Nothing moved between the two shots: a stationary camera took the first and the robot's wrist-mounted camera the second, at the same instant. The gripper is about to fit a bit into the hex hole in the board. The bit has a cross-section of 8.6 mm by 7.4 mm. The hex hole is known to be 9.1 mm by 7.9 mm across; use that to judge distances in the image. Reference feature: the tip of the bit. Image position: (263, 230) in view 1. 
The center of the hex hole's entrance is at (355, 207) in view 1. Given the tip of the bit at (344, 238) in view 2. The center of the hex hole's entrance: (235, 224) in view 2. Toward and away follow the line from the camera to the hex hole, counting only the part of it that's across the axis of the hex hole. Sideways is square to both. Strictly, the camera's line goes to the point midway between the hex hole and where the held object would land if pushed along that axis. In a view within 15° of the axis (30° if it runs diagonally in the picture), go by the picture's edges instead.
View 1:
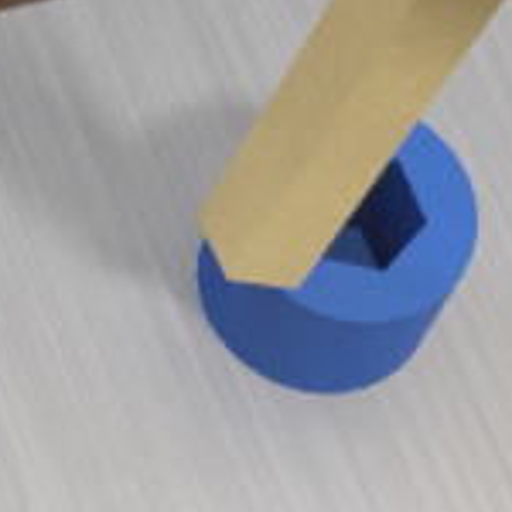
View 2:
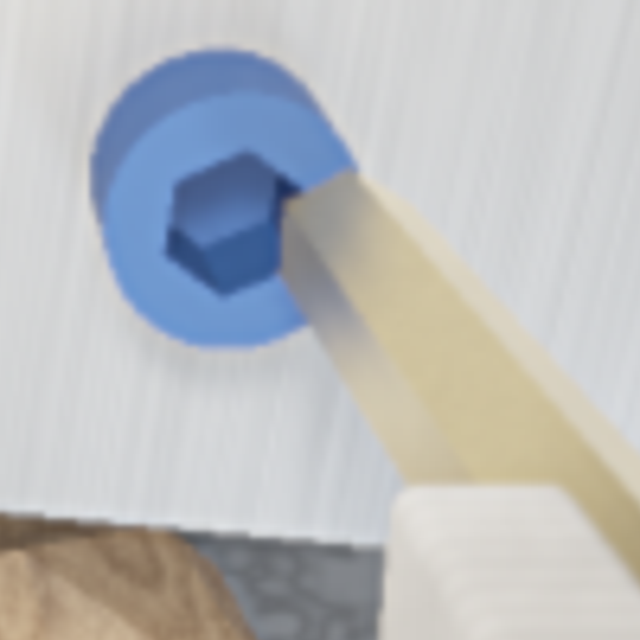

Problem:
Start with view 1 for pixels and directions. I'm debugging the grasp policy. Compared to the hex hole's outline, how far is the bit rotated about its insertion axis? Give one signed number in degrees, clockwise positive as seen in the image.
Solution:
-6°
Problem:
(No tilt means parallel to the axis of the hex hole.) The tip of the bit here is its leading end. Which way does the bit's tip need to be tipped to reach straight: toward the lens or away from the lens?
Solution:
Toward the lens, by 2°.
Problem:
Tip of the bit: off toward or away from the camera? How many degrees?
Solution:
Away, 2°
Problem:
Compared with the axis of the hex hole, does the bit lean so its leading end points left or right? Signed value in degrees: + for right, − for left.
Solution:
-3
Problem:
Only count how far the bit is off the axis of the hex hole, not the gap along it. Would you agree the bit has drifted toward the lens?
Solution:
Yes
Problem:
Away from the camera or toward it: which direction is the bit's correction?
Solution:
Away from the camera.
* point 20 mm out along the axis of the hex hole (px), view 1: (436, 56)
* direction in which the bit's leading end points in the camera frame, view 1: [-0.15, 0.40, 0.90]
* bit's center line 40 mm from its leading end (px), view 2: (503, 451)
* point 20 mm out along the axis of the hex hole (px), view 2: (287, 339)
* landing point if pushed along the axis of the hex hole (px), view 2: (342, 236)
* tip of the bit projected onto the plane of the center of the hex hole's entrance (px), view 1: (261, 233)
